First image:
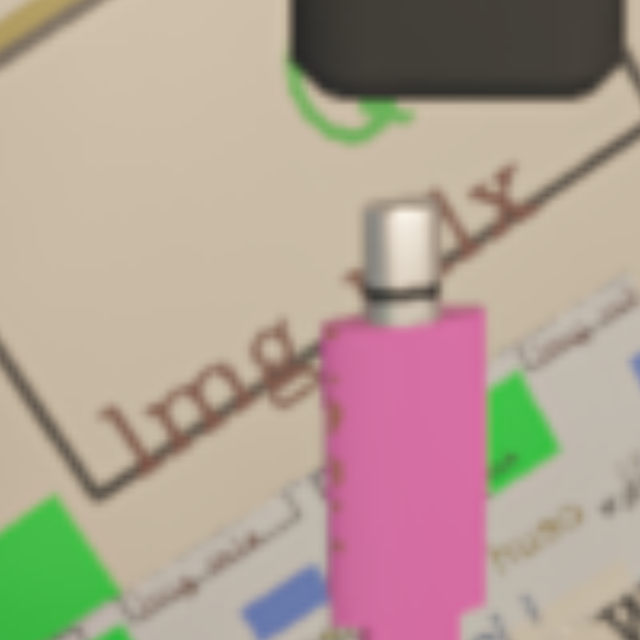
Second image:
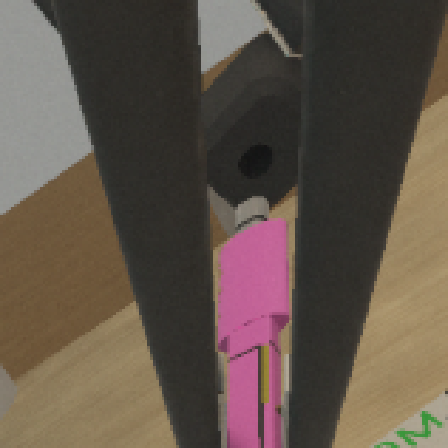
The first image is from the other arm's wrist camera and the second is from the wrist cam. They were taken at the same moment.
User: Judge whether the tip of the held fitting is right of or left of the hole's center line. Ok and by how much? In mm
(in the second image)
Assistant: Left, 0.3 mm
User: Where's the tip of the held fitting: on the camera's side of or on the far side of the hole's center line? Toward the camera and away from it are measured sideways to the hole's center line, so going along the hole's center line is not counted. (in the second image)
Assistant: Far side
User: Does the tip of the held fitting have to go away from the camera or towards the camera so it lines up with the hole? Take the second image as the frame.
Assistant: Towards
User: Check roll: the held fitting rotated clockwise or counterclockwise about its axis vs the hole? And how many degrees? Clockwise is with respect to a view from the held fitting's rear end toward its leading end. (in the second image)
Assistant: Clockwise, 16 degrees
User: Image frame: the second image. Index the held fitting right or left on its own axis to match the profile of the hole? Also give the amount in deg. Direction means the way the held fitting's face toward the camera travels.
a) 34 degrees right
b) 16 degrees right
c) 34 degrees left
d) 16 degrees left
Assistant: d
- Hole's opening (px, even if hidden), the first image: (435, 80)
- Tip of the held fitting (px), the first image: (400, 204)
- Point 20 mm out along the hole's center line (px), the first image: (434, 352)
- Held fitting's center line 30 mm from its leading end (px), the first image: (408, 581)
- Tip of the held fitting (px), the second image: (252, 209)
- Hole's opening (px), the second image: (256, 161)
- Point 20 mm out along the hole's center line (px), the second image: (253, 230)
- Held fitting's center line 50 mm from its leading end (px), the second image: (254, 408)
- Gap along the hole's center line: 9.4 mm
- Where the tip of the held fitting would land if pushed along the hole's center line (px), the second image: (254, 177)
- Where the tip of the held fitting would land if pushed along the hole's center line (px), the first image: (400, 74)
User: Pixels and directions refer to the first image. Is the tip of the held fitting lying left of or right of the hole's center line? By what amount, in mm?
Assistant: Left, 2.5 mm
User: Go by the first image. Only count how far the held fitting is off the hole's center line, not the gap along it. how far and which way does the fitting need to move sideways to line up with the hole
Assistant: 2.5 mm right
